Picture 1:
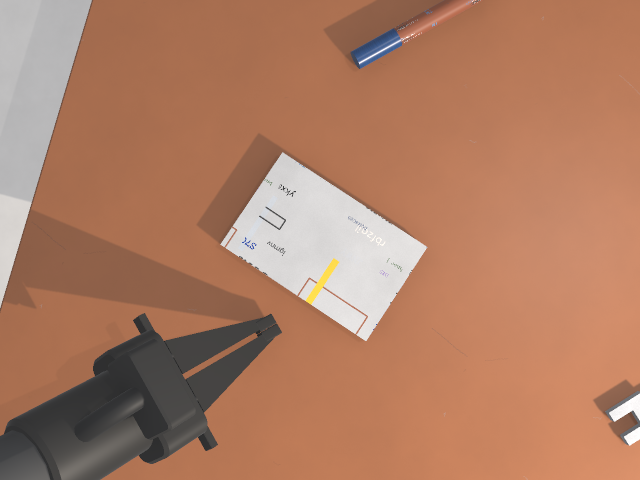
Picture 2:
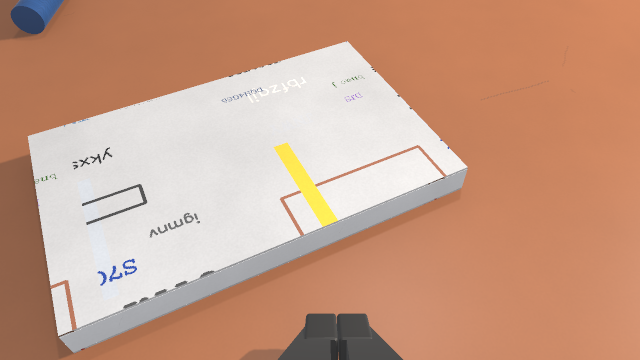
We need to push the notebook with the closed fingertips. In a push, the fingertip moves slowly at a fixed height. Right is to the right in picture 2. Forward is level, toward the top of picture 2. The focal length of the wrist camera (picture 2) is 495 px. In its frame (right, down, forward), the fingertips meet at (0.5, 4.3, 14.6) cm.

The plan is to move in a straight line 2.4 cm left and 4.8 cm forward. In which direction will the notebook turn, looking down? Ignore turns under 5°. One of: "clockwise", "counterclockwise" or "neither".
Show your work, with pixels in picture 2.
The push goes from (336, 325) to (265, 199).
In picture 2, it goes mostly up.
The center of mass is at (241, 162).
The push's line passes through the center of mass.
Pushing up, through the center of mass, slides it with almost no turn.
Answer: neither
